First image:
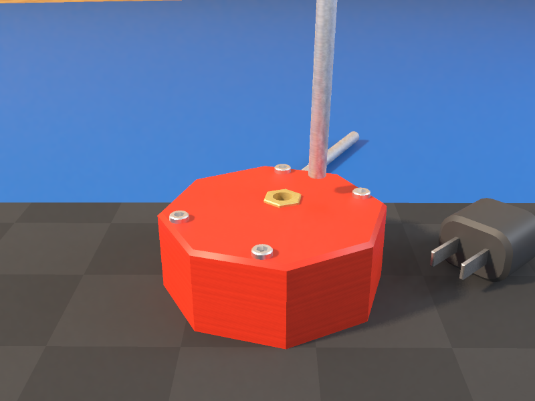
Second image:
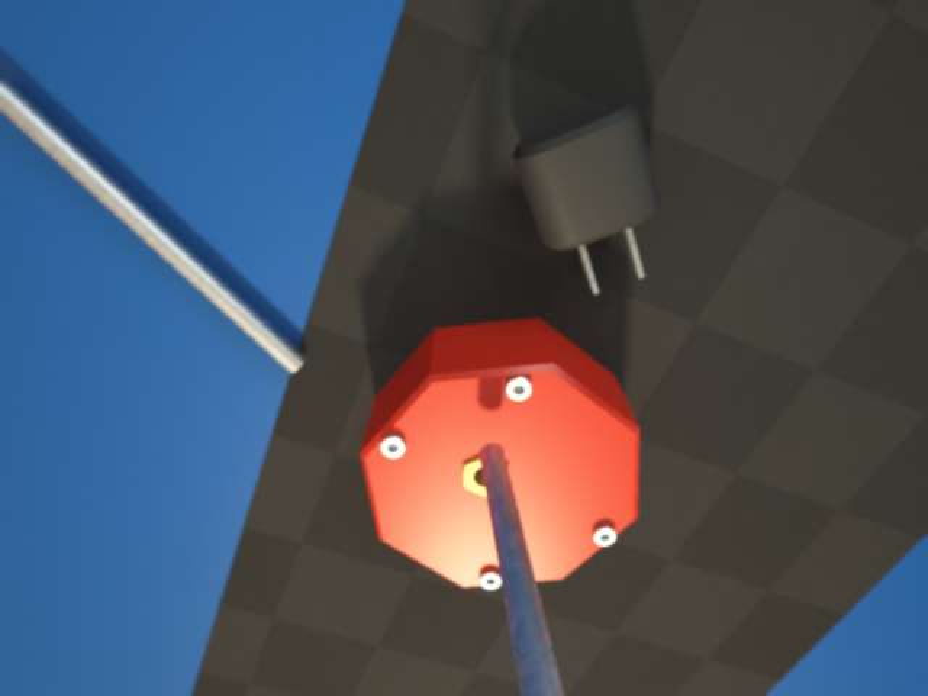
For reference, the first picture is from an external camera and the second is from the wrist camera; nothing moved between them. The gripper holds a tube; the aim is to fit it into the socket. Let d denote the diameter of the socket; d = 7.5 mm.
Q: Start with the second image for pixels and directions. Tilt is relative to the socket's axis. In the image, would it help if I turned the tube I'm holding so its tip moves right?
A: Yes

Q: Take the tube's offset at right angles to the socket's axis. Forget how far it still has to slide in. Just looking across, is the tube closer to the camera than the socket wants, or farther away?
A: closer

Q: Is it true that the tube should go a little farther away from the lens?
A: Yes

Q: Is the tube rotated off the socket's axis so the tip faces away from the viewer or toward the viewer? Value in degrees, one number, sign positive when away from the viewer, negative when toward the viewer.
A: -1
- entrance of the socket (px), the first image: (282, 196)
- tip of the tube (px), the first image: (317, 174)
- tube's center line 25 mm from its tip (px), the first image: (320, 113)
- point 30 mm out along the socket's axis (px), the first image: (283, 120)
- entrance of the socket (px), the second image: (485, 477)
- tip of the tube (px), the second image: (491, 453)
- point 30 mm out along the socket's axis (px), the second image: (490, 558)
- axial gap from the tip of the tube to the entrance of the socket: 7 mm
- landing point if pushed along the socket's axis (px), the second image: (490, 437)
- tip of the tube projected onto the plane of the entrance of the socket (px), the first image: (316, 192)
